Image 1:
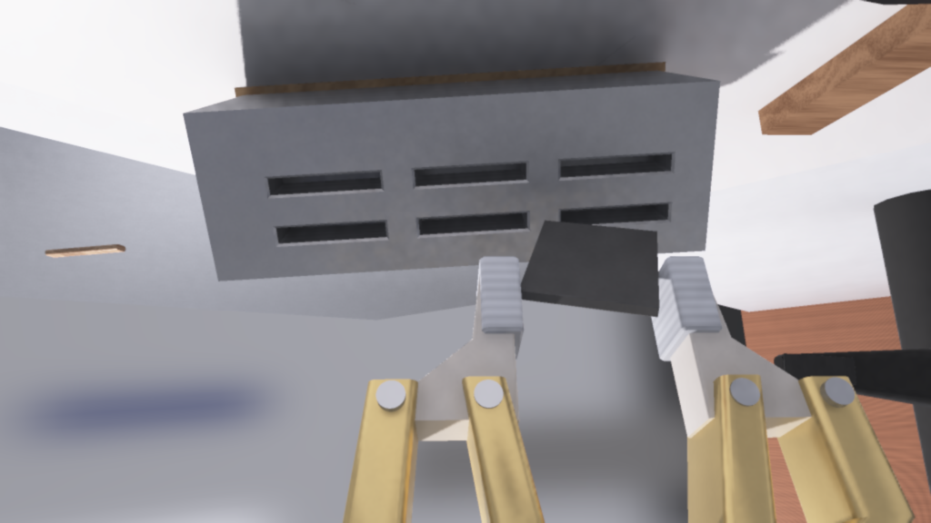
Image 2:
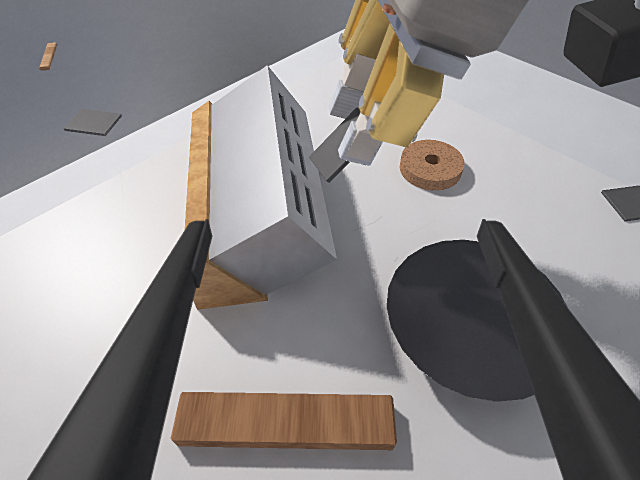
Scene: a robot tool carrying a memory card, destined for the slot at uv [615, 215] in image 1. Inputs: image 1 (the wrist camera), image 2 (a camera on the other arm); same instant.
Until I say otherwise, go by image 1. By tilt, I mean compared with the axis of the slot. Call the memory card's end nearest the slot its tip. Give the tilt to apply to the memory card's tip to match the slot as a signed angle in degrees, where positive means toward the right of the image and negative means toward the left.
-17°

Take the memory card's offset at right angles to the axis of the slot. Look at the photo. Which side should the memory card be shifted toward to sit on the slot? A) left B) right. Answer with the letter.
B

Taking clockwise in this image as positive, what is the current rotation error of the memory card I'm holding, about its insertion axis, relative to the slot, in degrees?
+4°

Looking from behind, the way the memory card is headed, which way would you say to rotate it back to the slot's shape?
Counterclockwise.

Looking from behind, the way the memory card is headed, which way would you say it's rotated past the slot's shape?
Clockwise.

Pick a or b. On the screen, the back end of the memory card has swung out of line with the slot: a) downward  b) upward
a

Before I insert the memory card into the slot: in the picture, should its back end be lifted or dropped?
Lifted
